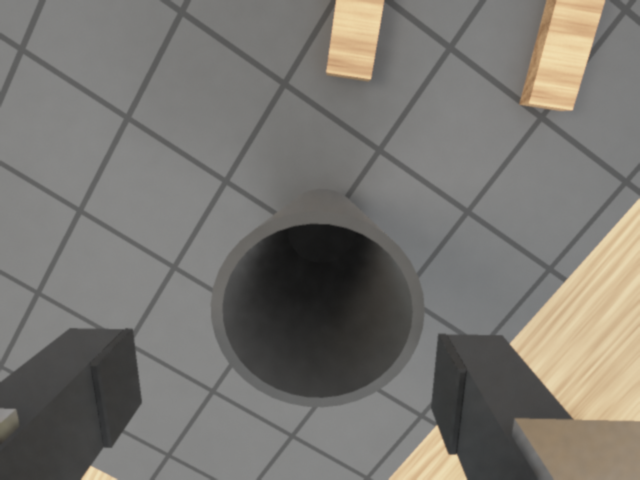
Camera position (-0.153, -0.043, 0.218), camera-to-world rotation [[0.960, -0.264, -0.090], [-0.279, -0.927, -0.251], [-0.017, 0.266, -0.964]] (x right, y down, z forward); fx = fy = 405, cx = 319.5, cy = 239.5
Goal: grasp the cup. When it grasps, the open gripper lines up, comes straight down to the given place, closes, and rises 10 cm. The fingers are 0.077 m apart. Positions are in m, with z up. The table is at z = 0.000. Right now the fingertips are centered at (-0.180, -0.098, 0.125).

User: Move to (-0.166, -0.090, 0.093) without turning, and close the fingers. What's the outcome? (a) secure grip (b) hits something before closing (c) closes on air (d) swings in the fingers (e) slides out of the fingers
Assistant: a

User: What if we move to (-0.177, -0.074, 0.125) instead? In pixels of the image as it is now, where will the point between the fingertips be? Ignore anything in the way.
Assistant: (266, 281)

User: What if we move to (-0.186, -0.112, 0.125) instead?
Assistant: (278, 417)

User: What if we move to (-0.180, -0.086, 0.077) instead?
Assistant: (288, 264)

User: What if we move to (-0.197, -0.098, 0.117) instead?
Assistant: (232, 365)

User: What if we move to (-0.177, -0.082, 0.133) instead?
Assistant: (272, 324)

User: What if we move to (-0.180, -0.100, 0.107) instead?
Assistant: (293, 339)

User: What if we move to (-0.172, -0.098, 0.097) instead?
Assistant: (315, 313)
